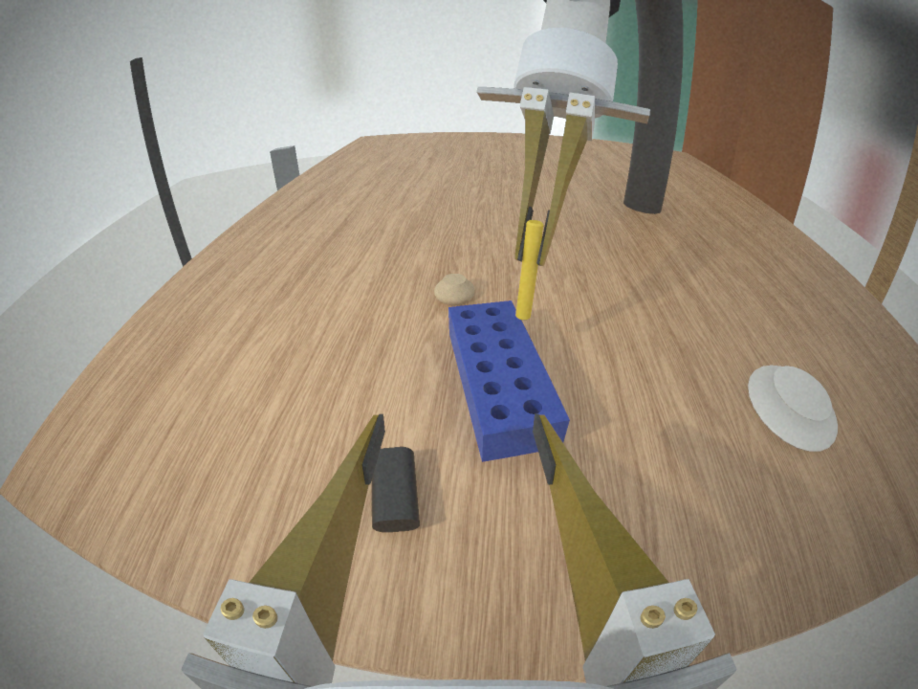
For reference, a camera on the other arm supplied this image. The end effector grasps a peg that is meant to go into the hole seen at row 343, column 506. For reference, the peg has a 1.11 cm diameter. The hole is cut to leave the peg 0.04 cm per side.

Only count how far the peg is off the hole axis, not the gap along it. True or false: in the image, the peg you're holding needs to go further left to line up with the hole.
True
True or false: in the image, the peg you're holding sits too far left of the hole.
False
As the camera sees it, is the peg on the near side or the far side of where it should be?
the far side
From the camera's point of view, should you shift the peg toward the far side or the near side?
The near side
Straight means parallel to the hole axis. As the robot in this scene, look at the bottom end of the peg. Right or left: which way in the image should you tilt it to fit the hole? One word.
right
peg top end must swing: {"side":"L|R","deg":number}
{"side":"L","deg":3}
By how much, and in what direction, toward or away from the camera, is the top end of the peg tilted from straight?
5° away from the camera
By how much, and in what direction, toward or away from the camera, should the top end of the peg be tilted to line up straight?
5° toward the camera
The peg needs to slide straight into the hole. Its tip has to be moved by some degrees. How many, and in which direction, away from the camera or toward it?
5 degrees, away from the camera.
